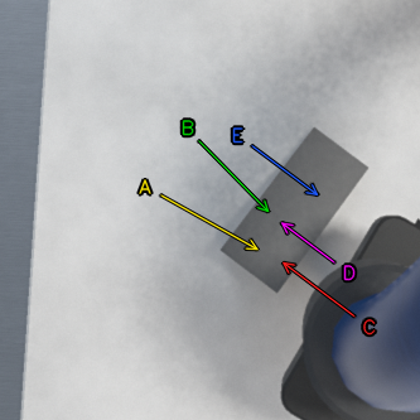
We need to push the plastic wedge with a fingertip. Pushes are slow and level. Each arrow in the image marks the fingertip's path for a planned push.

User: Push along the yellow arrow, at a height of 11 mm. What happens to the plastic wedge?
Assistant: It slides, and turns counterclockwise by about 20° (seen from above).
